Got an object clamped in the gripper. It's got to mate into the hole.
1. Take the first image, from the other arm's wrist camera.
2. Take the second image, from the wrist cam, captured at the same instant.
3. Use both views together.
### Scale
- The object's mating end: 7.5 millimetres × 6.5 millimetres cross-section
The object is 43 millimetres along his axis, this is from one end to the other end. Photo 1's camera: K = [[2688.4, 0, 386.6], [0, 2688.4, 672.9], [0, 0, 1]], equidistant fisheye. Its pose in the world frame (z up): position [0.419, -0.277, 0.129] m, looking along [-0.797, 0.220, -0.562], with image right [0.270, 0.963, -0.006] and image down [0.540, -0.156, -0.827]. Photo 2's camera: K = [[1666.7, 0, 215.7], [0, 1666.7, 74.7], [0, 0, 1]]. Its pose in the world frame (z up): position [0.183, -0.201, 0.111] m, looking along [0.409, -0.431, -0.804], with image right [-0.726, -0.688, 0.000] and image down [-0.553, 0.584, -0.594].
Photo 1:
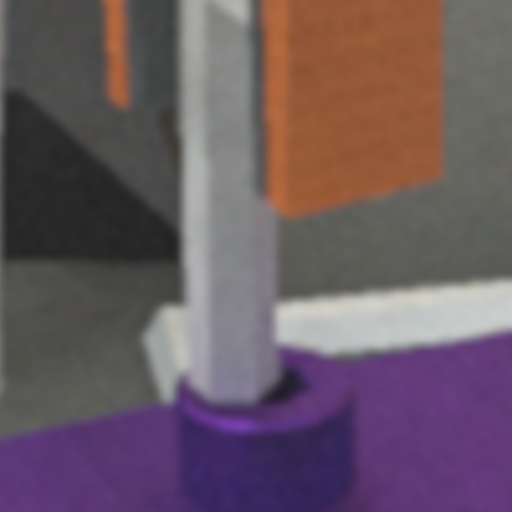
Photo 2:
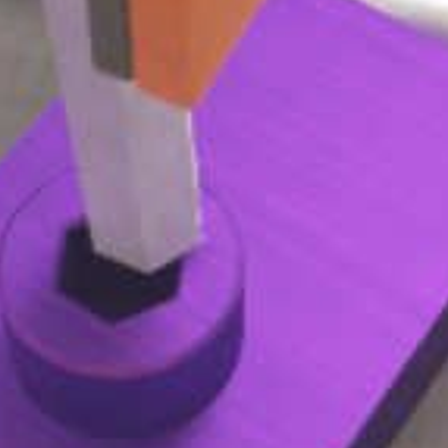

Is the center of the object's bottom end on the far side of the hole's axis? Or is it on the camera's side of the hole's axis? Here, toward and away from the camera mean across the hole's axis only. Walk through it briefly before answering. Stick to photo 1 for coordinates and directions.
Photo 1: lower end at (233, 384), hole at (264, 382)
Photo 2: lower end at (147, 224), hole at (119, 260)
Let g be the gap along the axis, d the offset away from photo 1's camera, and s the offset to the right in photo 1
s ≈ -2.7 mm
In photo 1 it looks -0.1 mm out along the axis: 0.88 g + 0.47 d = -0.1
In photo 2 it looks 2.0 mm out along the axis: 0.5 g - 0.76 d - 0.4 s = 2.0
Solving: g = 0.4 mm, d = -1.0 mm
Answer: Camera's side
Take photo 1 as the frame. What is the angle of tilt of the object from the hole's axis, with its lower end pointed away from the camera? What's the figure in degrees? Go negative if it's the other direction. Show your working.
Lower end at (233, 384)
30 mm back along its center line: (229, 59)
If it were straight, that would be at (220, 50)
The difference has a component of 8.5 px towards the camera
At about 4.52 px/mm, that's 8.5 / 4.52 = 1.9 mm
Its top leans asin(1.9 / 30) = 4° that way, so its lower end points away from the camera
Answer: 4
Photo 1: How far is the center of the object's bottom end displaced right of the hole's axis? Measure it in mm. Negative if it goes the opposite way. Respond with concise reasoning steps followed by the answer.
Lower end at (233, 384), hole at (264, 382)
Gap along the axis ≈ 0.4 mm
Pushed straight in, it lands at (233, 388)
Its miss has a component of 31.9 px left
Scale that way ≈ 11.88 px/mm
Offset = 31.9 / 11.88 = 2.7 mm
Answer: -2.7
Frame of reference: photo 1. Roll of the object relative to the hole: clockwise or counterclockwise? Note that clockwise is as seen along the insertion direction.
Counterclockwise
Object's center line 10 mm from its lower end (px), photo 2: (132, 127)
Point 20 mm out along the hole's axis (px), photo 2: (101, 63)
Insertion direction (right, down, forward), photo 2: [0.00, 0.59, 0.80]
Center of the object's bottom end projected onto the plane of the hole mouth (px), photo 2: (148, 228)
